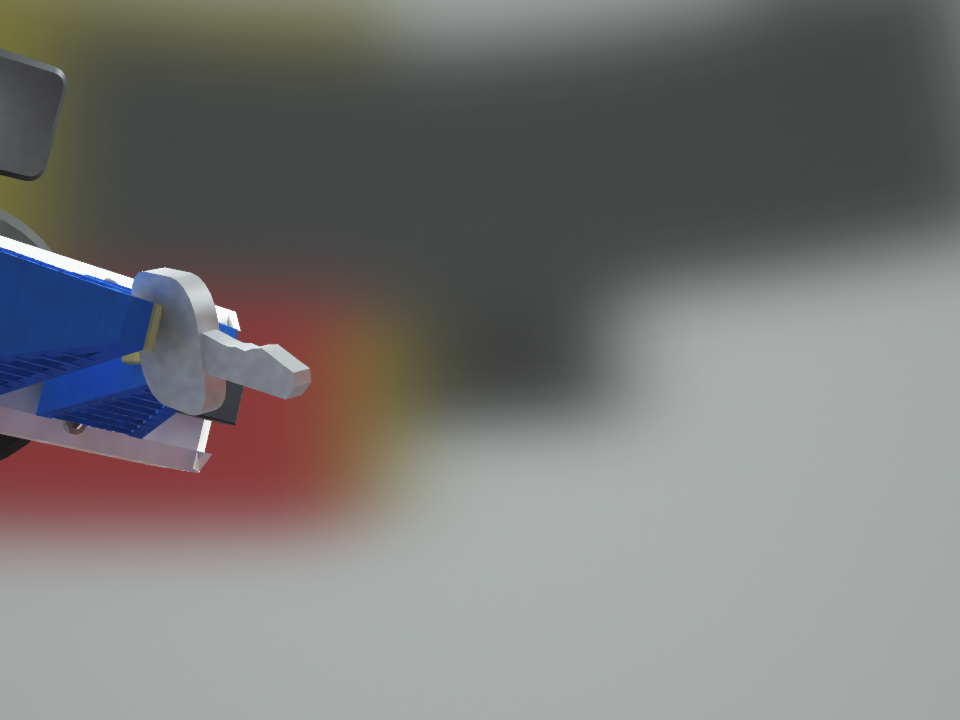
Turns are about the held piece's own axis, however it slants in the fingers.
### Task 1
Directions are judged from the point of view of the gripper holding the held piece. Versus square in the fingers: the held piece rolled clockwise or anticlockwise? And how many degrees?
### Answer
27 degrees clockwise
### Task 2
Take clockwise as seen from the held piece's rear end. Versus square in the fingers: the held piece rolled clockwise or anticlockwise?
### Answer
Clockwise
